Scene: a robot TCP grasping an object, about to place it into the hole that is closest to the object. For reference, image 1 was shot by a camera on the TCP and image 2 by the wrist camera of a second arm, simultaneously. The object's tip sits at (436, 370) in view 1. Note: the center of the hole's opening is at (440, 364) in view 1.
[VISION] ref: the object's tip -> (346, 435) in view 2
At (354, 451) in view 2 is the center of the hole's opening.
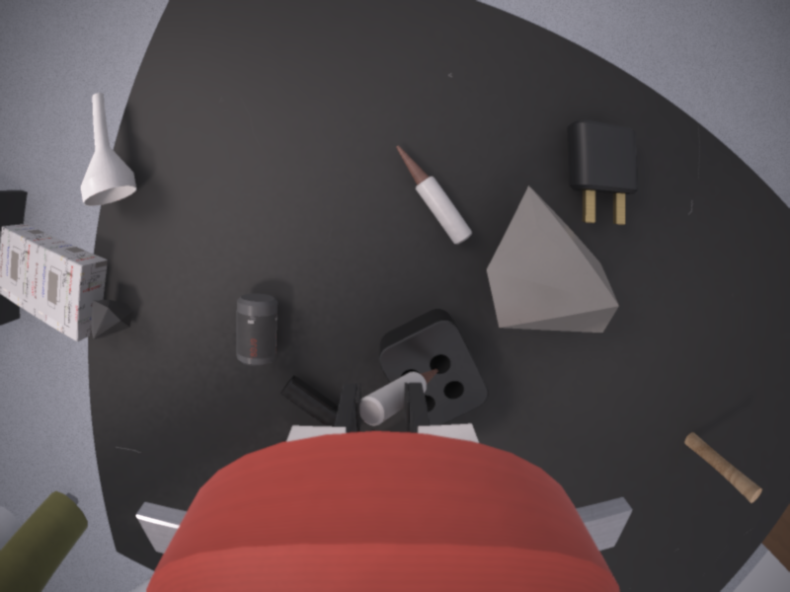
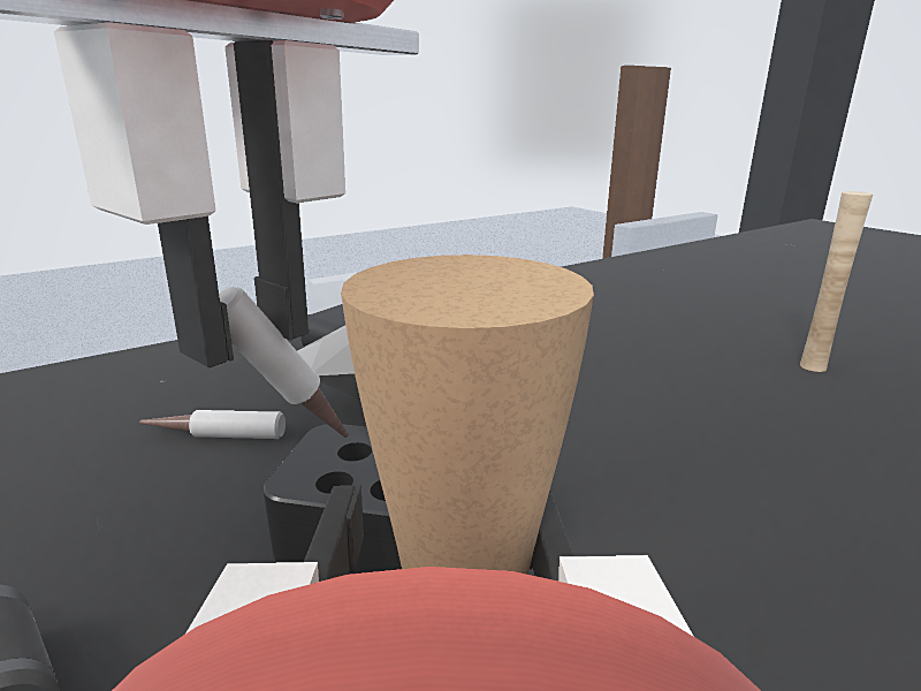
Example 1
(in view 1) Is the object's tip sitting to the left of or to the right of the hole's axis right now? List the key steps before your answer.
Tip at (436, 370), hole at (440, 364)
Gap along the axis ≈ 7.5 mm
Pushed straight in, it lands at (434, 364)
Its miss has a component of 5.7 px to the left
Scale that way ≈ 1.95 px/mm
Offset = 5.7 / 1.95 = 2.9 mm
So: Left
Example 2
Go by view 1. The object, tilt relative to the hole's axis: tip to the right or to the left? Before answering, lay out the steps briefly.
Tip at (436, 370)
50 mm back along its center line: (384, 403)
If it were straight, that would be at (452, 422)
The difference has a component of 58.9 px to the left
At about 2.65 px/mm, that's 58.9 / 2.65 = 22.2 mm
Its rear end leans asin(22.2 / 50) = 26° that way, so its tip points to the right
So: Right
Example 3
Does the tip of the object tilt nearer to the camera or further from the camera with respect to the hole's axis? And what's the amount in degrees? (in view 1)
17° further
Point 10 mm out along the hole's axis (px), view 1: (443, 372)
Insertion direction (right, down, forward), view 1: [-0.02, -0.21, 0.98]
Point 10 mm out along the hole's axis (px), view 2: (352, 424)
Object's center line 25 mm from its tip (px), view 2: (301, 386)
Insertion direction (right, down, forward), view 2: [0.00, 0.92, 0.38]
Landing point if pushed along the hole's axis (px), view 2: (348, 455)
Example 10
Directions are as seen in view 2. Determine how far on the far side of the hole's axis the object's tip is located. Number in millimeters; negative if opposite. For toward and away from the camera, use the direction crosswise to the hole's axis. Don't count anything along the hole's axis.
-2.1
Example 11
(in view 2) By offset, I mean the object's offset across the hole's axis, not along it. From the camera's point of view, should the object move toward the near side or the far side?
Toward the far side.
